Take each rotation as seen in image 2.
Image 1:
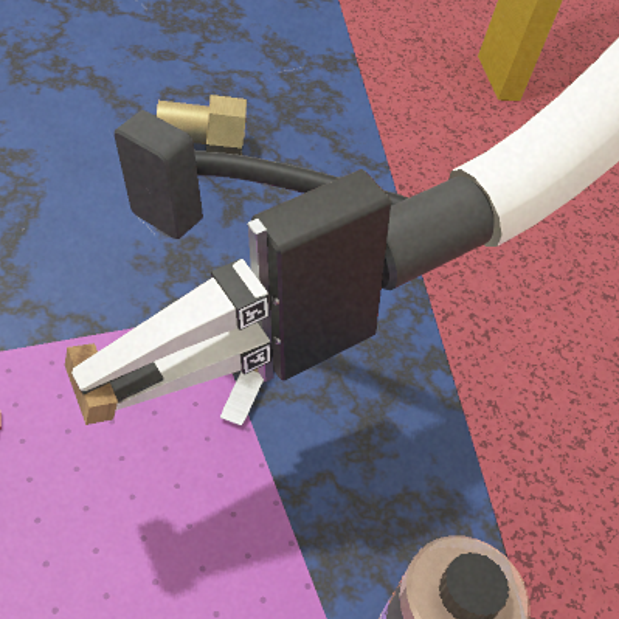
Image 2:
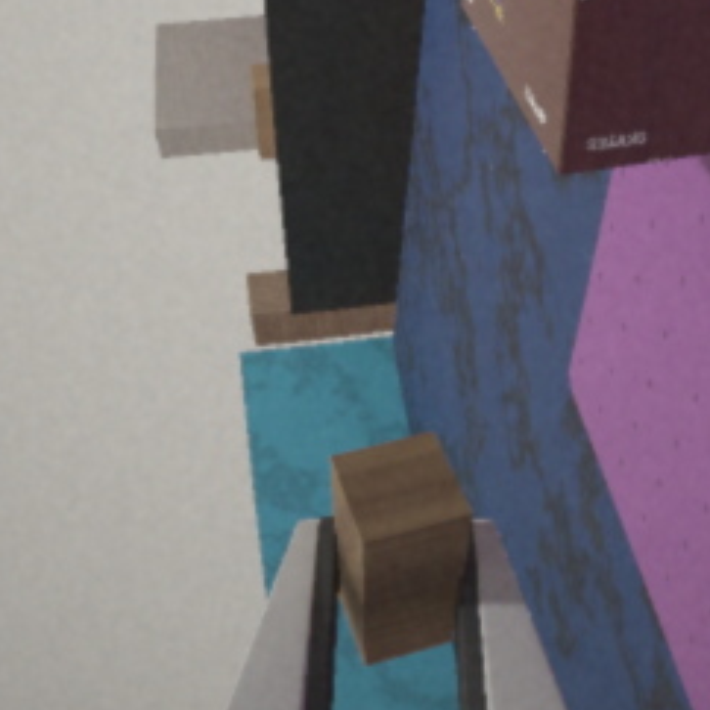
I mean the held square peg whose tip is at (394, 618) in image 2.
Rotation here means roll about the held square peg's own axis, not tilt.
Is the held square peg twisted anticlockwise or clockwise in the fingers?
anticlockwise

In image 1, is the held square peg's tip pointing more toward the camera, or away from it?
toward

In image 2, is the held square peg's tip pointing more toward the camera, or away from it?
away
